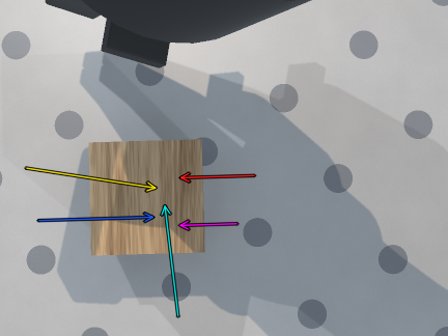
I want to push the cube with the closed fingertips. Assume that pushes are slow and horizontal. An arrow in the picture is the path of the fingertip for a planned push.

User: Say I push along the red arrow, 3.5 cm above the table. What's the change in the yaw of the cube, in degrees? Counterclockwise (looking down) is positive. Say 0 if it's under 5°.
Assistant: 7
